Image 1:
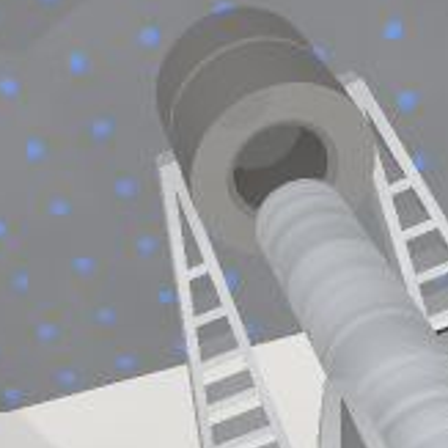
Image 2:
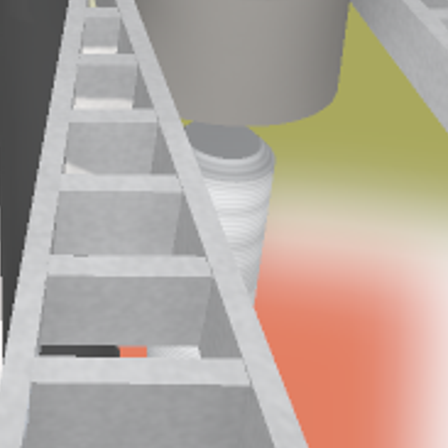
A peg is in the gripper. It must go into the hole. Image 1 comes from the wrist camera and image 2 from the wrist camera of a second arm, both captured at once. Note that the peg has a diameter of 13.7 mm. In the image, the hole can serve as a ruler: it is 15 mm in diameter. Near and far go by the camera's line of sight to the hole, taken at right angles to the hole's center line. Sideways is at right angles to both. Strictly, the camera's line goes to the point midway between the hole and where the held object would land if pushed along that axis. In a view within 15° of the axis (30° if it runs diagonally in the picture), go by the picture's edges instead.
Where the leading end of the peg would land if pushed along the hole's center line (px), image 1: (281, 188)
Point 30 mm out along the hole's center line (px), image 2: (198, 257)
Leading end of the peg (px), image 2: (222, 138)
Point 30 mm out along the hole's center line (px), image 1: (337, 270)
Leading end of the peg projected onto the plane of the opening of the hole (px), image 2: (227, 76)
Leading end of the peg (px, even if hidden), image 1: (296, 215)
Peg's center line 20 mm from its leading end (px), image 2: (207, 260)
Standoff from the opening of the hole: 9.1 mm
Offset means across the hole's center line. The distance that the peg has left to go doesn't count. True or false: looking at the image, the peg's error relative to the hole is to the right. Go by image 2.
True
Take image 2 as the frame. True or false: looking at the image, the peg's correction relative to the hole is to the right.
False
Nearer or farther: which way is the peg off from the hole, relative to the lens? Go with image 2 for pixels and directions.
Nearer
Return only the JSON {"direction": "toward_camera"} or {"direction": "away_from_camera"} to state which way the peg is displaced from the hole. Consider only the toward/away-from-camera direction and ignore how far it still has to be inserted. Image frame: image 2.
{"direction": "toward_camera"}
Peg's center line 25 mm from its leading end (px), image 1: (345, 298)
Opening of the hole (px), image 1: (282, 173)
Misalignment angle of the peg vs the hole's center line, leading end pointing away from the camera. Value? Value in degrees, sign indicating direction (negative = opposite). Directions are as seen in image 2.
-1
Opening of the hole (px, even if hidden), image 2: (215, 68)
